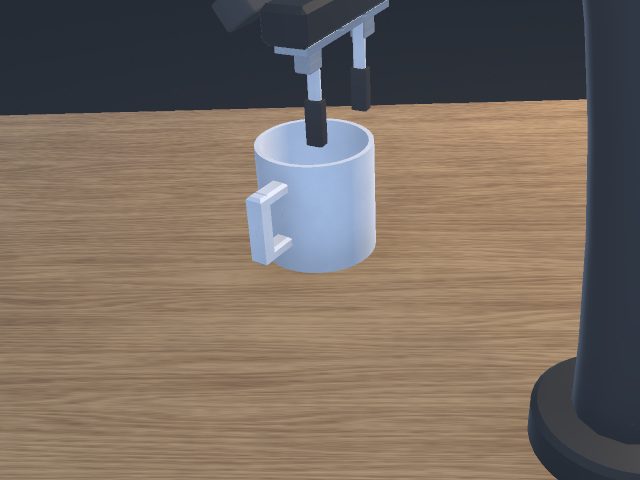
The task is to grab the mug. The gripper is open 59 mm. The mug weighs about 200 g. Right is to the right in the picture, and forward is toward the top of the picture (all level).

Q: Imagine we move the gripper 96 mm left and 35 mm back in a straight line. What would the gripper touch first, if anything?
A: The mug
